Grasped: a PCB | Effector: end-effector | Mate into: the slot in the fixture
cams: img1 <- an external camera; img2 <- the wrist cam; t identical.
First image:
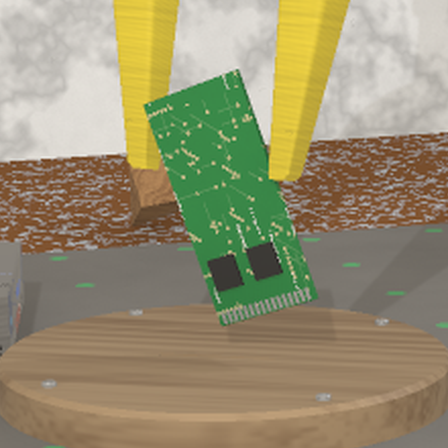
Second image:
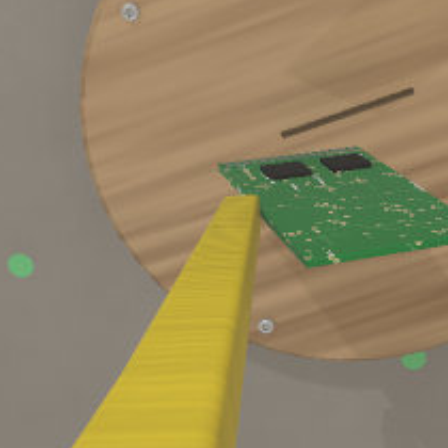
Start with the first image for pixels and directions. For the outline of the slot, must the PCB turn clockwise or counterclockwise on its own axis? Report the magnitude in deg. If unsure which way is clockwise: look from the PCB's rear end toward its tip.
18 deg counterclockwise
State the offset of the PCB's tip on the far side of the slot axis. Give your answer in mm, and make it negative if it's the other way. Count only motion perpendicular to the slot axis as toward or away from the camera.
-1
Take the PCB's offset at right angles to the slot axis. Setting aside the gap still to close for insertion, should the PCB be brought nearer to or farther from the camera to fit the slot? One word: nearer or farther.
farther
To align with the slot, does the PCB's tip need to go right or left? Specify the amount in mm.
15 mm left
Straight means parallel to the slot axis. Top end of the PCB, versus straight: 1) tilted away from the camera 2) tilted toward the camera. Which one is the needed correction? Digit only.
2
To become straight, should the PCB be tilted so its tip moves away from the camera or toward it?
It should be tilted so its tip moves away from the camera.
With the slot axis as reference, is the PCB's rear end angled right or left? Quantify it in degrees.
18 deg left
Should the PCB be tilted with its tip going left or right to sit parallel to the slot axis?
left
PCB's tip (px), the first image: (269, 312)
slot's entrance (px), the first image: (217, 356)
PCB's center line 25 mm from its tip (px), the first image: (240, 230)
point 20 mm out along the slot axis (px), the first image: (215, 289)
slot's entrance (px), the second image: (347, 113)
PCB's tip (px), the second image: (289, 157)
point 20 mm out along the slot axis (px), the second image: (346, 136)
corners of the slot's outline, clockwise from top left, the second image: (280, 132), (412, 86), (414, 94), (283, 139)
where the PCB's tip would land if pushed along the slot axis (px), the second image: (292, 141)
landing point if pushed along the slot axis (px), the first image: (270, 356)
